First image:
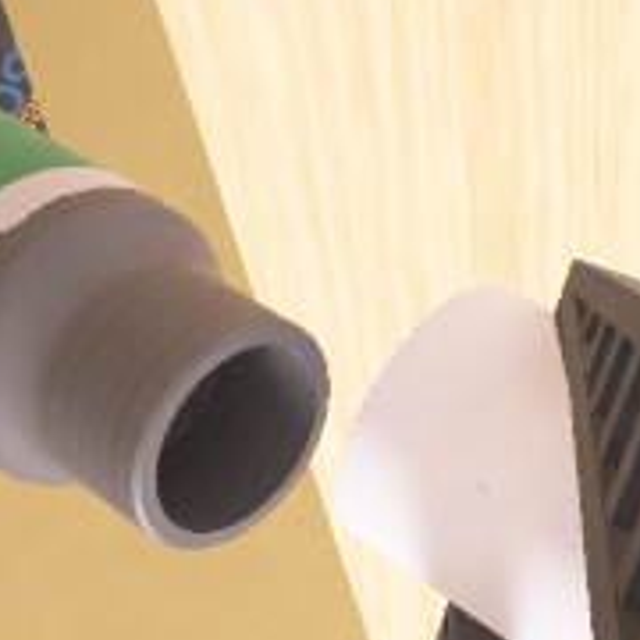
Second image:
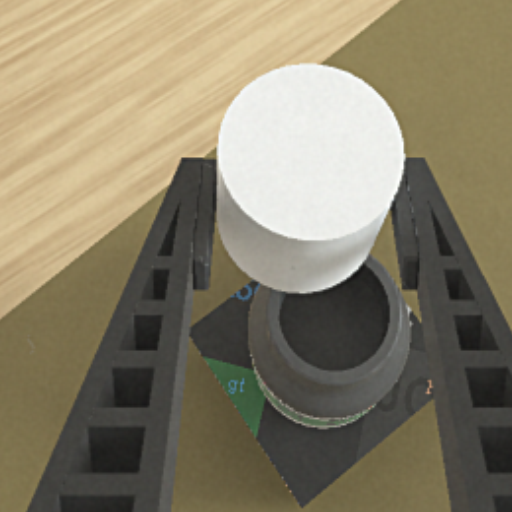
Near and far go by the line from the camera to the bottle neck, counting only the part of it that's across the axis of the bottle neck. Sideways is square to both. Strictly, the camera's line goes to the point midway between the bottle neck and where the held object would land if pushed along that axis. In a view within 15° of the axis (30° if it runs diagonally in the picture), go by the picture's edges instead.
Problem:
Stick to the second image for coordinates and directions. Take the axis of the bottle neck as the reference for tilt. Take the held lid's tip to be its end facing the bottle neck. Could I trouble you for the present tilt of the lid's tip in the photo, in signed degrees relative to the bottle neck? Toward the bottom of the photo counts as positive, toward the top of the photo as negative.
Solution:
+5.7°
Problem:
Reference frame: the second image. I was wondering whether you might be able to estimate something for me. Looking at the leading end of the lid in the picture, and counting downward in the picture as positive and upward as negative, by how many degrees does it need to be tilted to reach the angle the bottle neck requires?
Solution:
-5.7°
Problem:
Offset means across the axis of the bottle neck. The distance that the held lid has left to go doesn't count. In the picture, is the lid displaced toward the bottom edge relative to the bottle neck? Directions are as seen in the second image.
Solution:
No
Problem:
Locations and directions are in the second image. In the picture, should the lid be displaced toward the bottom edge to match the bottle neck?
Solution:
Yes
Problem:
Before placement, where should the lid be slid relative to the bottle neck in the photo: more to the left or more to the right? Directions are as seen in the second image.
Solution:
It should be slid more to the right.
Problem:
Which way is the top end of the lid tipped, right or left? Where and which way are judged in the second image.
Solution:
It's tipped right.
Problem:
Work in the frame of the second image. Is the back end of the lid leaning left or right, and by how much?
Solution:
Right, 3.5°
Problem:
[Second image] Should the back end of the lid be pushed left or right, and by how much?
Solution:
Left, 3.5°
